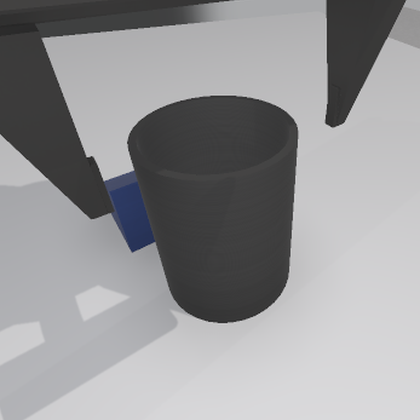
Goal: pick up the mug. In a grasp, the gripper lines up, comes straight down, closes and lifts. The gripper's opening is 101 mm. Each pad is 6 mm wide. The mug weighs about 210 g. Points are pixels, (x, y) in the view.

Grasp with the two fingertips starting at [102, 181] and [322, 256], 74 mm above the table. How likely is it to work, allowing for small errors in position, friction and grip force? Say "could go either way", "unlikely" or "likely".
unlikely
